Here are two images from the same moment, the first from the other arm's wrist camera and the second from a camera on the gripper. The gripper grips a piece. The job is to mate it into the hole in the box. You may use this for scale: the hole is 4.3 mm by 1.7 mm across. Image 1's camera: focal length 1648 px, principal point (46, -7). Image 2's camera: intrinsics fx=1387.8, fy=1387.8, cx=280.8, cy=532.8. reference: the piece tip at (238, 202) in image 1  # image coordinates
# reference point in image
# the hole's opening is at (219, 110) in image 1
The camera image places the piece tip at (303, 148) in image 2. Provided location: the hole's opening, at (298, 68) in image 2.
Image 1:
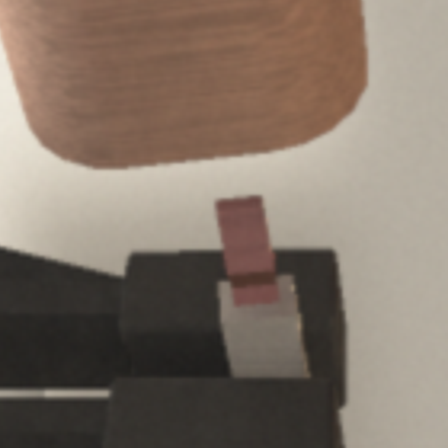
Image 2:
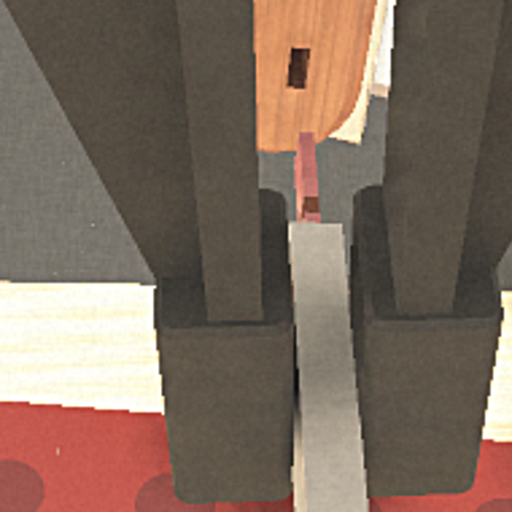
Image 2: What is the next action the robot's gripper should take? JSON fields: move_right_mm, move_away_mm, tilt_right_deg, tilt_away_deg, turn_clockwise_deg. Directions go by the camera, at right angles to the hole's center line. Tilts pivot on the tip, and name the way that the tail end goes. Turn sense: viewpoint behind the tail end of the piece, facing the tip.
{"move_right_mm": 0.0, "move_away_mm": -0.1, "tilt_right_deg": 0, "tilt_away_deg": 0, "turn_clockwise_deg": 0}

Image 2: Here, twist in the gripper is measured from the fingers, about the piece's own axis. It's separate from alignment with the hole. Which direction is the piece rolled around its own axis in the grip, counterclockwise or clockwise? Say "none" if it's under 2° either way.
clockwise
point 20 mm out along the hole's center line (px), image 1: (252, 278)
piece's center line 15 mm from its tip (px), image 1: (260, 319)
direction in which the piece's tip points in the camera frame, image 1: [-0.20, -0.73, -0.66]
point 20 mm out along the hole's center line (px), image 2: (309, 226)
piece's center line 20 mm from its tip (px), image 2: (316, 323)
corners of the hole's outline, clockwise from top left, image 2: (290, 47), (310, 48), (305, 88), (285, 87)
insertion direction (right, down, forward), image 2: [-0.04, -0.83, 0.56]
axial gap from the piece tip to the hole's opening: 11 mm
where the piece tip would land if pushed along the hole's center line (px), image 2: (298, 69)
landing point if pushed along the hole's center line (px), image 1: (220, 110)

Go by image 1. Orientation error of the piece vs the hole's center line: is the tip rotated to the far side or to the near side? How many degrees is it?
0°
